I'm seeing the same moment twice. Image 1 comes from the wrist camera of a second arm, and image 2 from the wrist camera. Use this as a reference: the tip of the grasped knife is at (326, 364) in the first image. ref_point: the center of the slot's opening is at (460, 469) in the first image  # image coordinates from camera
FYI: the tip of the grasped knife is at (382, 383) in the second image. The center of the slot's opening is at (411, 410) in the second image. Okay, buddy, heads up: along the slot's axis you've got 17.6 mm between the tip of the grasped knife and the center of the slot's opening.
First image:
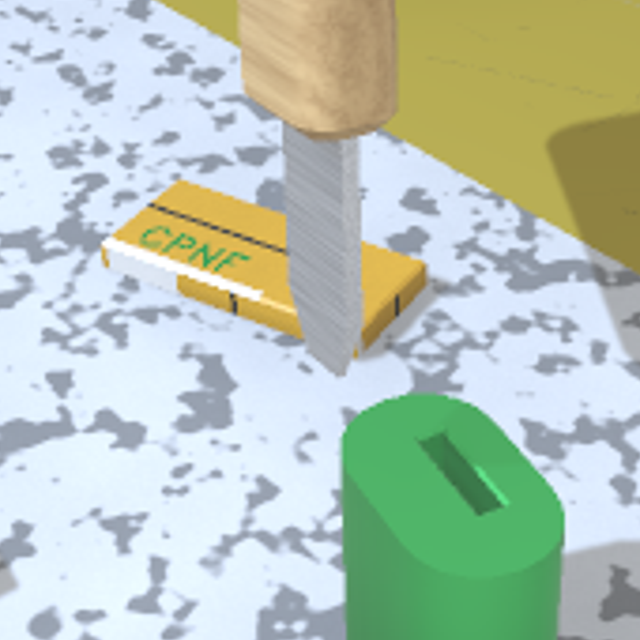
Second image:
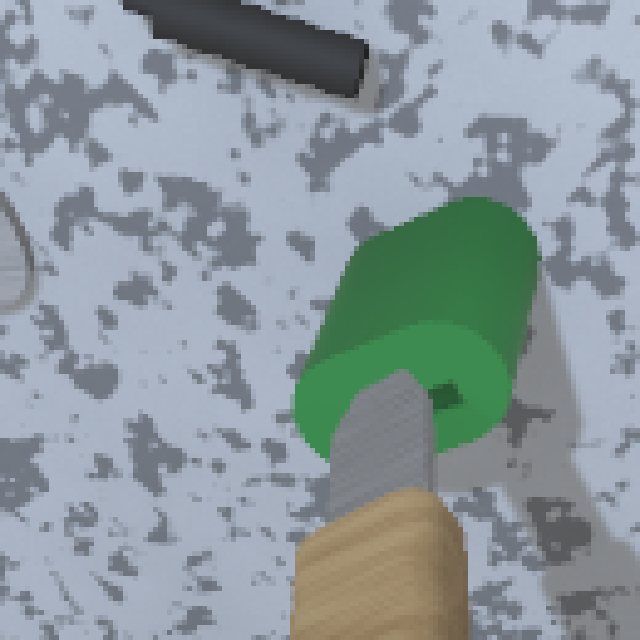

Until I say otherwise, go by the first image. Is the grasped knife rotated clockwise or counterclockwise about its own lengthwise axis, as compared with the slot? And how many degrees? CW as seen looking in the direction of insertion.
Counterclockwise, 2°
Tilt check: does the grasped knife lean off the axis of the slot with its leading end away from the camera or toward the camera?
Toward
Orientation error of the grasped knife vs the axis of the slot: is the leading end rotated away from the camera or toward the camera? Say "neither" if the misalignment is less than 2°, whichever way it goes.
Toward
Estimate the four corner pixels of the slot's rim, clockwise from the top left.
(418, 438), (442, 429), (504, 502), (478, 512)
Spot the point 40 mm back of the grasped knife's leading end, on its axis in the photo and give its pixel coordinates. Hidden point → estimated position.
(317, 41)
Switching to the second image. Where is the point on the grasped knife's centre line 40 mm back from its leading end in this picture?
(380, 587)
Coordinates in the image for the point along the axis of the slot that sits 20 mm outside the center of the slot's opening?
(386, 493)
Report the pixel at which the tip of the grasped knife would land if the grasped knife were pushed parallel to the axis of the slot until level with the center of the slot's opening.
(406, 312)
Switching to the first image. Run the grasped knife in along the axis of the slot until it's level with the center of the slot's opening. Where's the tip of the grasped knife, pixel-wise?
(330, 473)
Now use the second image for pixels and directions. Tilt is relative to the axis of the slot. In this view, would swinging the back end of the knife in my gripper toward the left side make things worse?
No
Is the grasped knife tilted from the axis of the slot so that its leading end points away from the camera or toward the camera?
Away
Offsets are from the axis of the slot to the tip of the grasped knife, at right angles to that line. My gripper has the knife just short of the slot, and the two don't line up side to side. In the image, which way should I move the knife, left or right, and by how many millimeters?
Right, 5 mm
